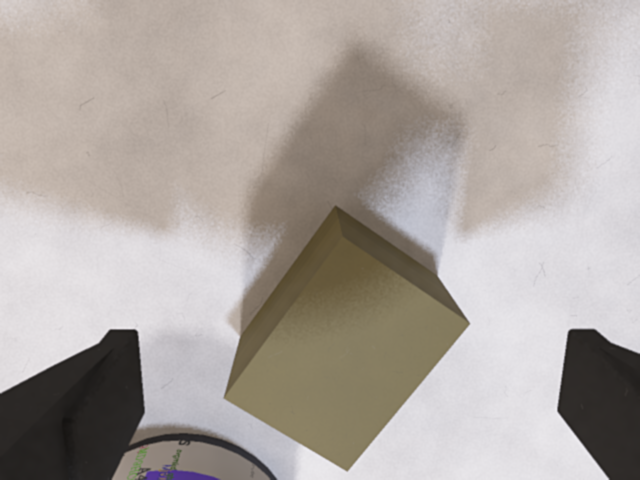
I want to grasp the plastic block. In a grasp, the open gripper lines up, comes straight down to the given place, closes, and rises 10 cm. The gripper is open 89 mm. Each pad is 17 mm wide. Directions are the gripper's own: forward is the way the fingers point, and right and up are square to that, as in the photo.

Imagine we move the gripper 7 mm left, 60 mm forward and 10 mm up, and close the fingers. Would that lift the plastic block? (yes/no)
no

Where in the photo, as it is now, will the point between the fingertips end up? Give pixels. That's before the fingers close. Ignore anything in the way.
[316, 246]

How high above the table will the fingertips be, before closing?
24 mm

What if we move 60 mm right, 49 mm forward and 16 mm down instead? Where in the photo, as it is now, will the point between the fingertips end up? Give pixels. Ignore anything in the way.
[532, 338]

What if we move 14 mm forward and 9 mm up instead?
[351, 304]

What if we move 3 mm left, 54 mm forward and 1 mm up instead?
[330, 280]

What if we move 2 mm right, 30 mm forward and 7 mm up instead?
[351, 289]

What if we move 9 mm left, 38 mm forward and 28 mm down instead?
[311, 393]

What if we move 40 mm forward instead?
[342, 301]

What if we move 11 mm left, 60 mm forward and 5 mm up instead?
[304, 262]

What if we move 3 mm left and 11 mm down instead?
[339, 416]
